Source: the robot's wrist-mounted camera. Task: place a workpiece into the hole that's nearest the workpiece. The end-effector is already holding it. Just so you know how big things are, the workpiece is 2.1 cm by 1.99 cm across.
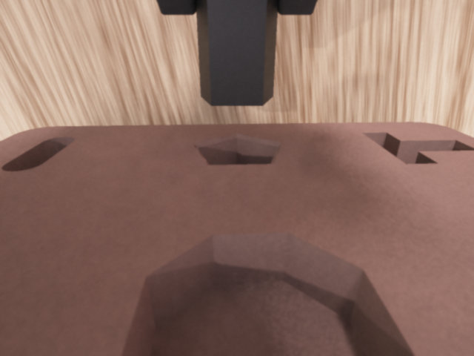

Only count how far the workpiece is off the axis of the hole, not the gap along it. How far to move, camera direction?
10.7 mm toward the camera.
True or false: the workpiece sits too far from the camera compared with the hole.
True
